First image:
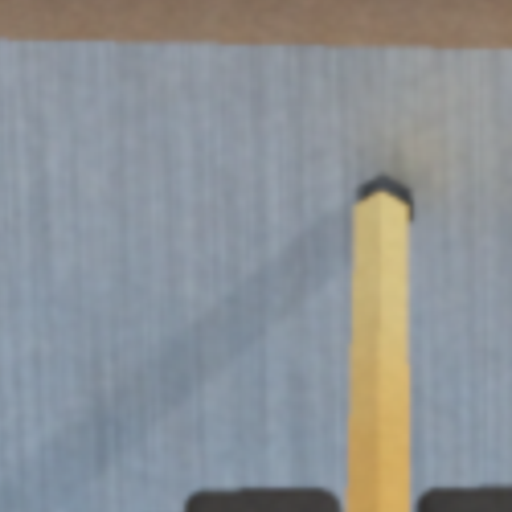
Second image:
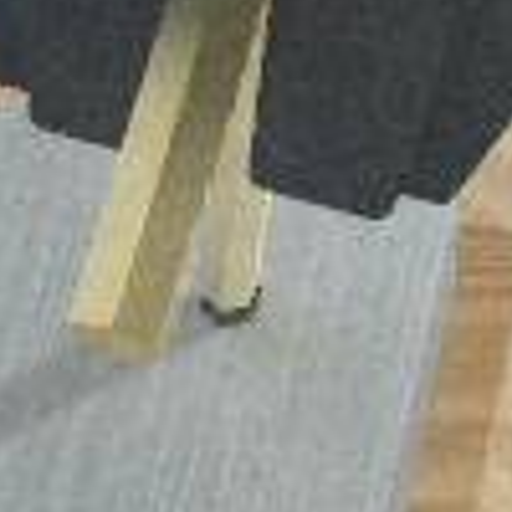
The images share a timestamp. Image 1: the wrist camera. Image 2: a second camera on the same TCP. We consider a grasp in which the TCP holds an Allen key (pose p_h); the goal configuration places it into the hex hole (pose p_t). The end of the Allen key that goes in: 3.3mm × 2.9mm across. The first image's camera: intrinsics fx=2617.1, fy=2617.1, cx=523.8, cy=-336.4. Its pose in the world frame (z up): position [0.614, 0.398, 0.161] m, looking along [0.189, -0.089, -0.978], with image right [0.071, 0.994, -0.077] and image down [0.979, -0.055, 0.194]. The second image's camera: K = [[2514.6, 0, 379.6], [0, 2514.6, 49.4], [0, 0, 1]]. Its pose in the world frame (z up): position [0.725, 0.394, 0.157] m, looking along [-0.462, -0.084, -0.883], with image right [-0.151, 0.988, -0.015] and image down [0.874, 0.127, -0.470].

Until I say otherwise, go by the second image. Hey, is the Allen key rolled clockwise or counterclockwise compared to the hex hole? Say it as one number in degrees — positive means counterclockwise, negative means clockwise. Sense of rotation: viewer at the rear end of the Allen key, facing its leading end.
-2
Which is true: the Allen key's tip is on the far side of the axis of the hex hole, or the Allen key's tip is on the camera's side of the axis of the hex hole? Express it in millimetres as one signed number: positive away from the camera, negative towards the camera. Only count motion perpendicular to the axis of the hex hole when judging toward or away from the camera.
0.0
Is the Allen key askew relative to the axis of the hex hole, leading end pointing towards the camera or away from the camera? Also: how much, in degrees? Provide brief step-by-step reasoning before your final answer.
If it were straight, the Allen key would be seen about 23° from end-on
It's seen about 17° from end-on
Its rear end leans 23 - 17 = 6° towards the camera, so its leading end points away from the camera
So: Away, 6°
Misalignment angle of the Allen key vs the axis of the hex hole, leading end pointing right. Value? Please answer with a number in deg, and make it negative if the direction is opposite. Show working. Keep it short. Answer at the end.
Leading end at (229, 285)
30 mm back along its center line: (253, 93)
If it were straight, that would be at (185, 36)
The difference has a component of 57.2 px right
At about 21.64 px/mm, that's 57.2 / 21.64 = 2.6 mm
Its rear end leans asin(2.6 / 30) = 5° that way, so its leading end points left
So: -5
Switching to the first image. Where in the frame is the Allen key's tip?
(380, 216)
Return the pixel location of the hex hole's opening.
(383, 205)
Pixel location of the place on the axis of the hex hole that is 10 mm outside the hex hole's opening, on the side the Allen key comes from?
(359, 279)
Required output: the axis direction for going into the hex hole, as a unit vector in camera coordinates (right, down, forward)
[0.08, -0.19, 0.98]
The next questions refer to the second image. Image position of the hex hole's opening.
(229, 298)
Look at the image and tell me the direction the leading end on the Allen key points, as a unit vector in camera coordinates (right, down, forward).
[-0.09, 0.38, 0.92]
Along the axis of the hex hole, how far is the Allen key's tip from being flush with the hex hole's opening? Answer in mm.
1.8 mm
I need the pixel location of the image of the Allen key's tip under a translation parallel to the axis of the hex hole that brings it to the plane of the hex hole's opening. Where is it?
(231, 298)
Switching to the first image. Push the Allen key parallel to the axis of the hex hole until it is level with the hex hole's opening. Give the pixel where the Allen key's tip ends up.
(385, 204)
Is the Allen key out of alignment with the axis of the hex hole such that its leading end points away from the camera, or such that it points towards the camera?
Towards
